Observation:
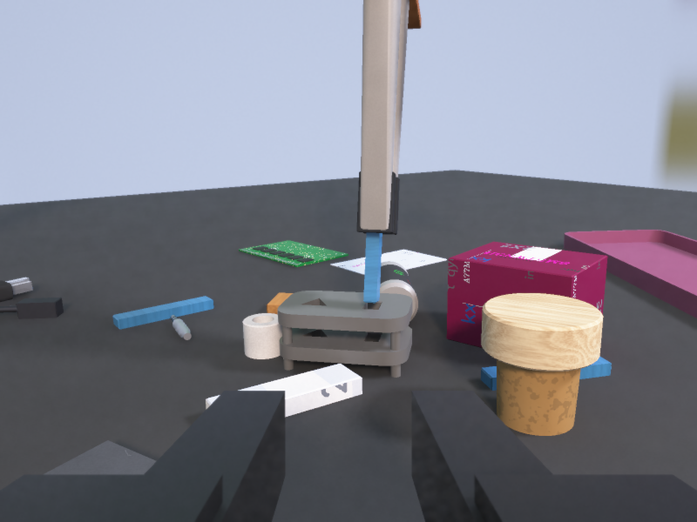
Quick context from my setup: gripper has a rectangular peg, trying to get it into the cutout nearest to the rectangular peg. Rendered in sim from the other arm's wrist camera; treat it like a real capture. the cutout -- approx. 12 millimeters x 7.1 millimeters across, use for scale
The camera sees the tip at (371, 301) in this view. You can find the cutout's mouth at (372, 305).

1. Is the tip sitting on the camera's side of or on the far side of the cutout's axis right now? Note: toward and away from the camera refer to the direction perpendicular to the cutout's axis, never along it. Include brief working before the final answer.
Tip at (371, 301), cutout at (372, 305)
Gap along the axis ≈ 2.7 mm
Pushed straight in, it lands at (371, 307)
Its miss has a component of 1.9 px towards the camera
Scale that way ≈ 0.63 px/mm
Offset = 1.9 / 0.63 = 3.0 mm
Final answer: camera's side
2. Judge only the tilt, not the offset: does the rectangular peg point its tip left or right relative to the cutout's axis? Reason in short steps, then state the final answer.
Tip at (371, 301)
30 mm back along its center line: (374, 241)
If it were straight, that would be at (370, 242)
The difference has a component of 3.3 px right
At about 2.06 px/mm, that's 3.3 / 2.06 = 1.6 mm
Its back end leans asin(1.6 / 30) = 3° that way, so its tip points left
Final answer: left
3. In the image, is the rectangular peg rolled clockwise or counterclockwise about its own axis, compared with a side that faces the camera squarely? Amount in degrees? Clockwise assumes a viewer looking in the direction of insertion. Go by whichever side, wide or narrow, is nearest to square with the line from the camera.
clockwise, 8°
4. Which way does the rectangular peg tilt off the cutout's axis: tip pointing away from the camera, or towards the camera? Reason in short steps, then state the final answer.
If it were straight, the rectangular peg would be seen about 72° from end-on
It's seen about 85° from end-on
Its back end leans 85 - 72 = 13° away from the camera, so its tip points towards the camera
Final answer: towards
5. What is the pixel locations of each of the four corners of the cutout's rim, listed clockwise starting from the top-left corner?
(367, 301), (381, 301), (377, 309), (363, 308)
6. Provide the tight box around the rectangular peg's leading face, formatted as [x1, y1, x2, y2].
[364, 300, 378, 303]
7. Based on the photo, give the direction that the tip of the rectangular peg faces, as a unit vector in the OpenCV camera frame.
[-0.04, 1.00, 0.02]
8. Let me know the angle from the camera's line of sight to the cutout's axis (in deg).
72°
